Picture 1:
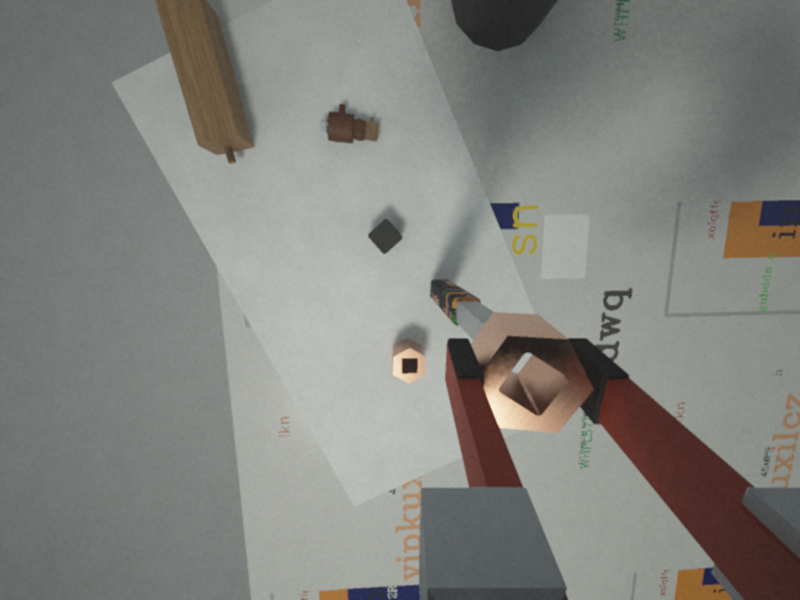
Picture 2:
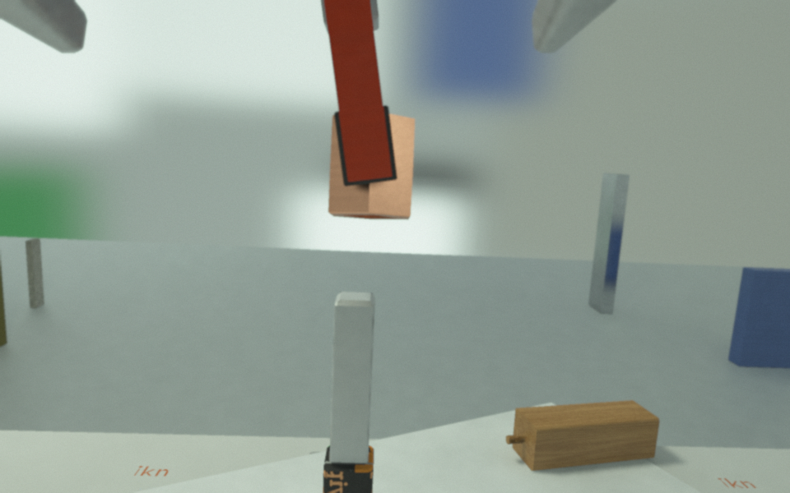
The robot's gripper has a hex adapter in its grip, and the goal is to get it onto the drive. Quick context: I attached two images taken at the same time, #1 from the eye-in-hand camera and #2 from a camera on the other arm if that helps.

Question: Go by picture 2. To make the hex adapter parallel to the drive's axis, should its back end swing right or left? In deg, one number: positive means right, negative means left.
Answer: 0
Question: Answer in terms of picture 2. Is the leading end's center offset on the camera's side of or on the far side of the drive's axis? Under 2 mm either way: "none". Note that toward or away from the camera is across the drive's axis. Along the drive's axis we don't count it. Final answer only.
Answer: Far side
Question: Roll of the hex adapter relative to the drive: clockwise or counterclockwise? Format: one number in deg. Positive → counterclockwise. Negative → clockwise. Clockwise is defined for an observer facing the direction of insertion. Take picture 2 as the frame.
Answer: -31
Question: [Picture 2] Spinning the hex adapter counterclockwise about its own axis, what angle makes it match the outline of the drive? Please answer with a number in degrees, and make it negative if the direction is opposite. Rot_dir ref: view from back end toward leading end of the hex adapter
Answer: 31
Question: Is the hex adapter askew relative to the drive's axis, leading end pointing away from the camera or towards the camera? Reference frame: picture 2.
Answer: Towards
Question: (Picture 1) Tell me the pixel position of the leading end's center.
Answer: (512, 349)
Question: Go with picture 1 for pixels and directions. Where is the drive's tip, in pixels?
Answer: (498, 338)
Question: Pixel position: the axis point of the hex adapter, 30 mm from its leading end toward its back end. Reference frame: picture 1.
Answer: (532, 384)
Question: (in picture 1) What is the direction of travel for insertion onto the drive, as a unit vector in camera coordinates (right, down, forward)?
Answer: [-0.05, -0.17, 0.98]
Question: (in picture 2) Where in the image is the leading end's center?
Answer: (370, 216)
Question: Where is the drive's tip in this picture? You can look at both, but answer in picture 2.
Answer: (355, 296)
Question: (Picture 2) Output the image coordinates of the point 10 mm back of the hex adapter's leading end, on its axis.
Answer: (371, 185)
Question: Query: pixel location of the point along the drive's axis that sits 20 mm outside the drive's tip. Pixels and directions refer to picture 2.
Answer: (357, 234)
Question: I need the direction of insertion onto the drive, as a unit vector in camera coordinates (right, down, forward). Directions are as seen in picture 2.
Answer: [-0.05, 0.98, 0.17]
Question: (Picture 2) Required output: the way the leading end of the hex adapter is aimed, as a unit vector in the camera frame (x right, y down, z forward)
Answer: [-0.04, 1.00, -0.02]
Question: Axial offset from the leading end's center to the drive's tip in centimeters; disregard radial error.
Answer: 2.5 cm
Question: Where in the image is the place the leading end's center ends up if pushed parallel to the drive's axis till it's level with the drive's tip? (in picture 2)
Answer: (366, 293)
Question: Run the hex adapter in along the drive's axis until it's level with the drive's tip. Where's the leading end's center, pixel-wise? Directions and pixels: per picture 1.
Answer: (489, 330)
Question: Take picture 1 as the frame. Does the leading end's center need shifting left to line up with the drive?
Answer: No
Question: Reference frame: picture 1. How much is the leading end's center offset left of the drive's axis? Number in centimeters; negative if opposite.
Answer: 0.4
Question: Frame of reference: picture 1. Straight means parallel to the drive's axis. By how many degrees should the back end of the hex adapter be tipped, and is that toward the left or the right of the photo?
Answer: 11°, toward the right.
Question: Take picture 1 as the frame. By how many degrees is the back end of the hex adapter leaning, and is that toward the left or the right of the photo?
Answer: 11°, toward the left.
